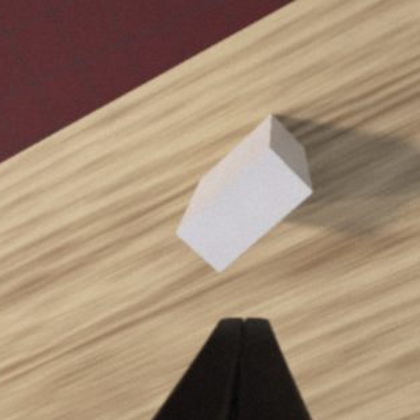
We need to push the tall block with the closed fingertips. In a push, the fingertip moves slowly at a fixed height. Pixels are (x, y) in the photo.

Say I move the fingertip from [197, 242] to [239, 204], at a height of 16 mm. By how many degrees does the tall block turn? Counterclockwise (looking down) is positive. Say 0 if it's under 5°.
26
